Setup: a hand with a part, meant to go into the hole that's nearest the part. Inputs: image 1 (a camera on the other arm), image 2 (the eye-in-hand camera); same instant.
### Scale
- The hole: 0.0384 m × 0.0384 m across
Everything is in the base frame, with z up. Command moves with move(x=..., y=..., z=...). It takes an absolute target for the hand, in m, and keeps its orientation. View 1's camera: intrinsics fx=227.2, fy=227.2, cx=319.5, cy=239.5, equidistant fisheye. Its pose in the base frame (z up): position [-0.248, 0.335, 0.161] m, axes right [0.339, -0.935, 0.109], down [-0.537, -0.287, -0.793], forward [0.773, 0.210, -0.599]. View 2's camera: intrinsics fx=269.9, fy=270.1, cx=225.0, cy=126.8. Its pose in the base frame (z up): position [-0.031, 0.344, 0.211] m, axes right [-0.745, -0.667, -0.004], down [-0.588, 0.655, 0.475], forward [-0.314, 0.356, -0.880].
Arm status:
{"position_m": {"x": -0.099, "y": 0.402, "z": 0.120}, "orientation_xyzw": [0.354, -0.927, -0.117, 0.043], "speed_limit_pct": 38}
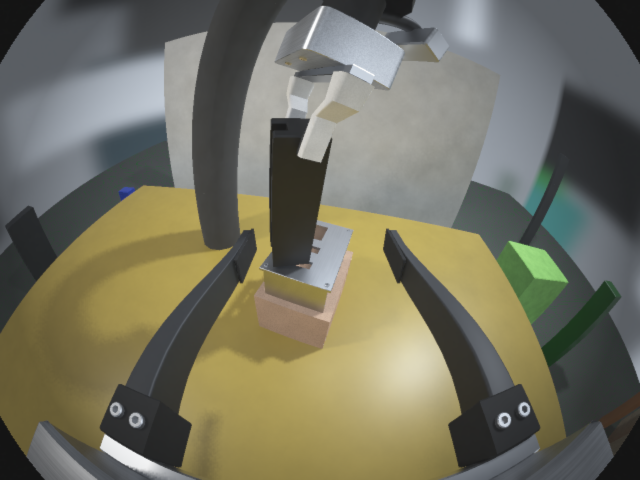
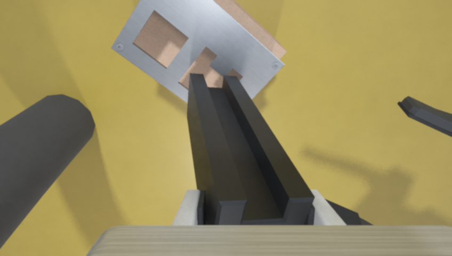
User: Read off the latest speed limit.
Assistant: 38%
